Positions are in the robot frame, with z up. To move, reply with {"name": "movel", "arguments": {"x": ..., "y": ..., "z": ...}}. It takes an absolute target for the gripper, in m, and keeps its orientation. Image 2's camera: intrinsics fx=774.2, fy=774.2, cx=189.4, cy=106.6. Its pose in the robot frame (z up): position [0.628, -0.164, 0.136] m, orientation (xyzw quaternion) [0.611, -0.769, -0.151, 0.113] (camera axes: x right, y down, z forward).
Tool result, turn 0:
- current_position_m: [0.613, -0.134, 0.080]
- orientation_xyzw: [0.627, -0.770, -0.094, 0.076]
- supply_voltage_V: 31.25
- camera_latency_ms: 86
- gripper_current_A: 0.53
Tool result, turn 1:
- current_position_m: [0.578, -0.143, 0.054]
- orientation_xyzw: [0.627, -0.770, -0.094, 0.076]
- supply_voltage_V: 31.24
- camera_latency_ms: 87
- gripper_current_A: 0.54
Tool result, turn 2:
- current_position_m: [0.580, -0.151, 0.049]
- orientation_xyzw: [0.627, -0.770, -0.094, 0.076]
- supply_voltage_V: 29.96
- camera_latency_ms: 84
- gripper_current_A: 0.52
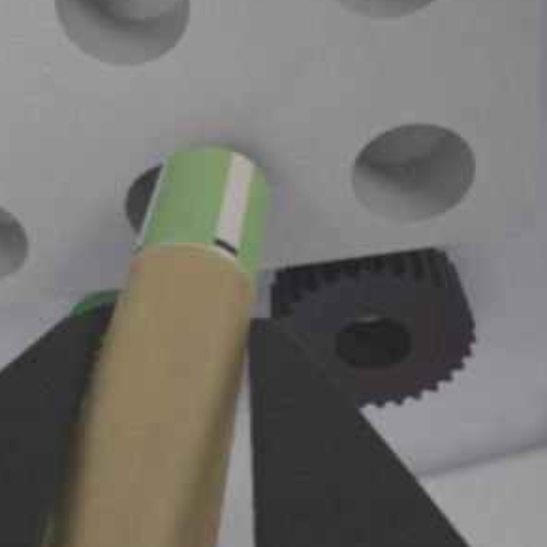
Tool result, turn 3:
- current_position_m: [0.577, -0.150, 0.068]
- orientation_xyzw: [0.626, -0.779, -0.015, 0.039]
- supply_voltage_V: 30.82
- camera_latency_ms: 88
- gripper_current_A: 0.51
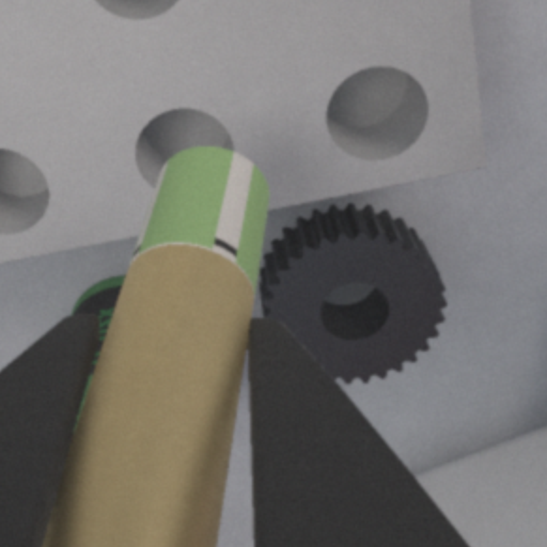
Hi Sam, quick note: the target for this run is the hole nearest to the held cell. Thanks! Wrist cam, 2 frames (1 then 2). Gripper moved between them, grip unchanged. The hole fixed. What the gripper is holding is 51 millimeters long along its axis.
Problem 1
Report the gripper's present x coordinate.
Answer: 0.577
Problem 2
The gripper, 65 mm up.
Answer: {"name": "movel", "arguments": {"x": 0.577, "y": -0.150, "z": 0.133}}
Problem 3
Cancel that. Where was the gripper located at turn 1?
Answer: [0.578, -0.143, 0.054]
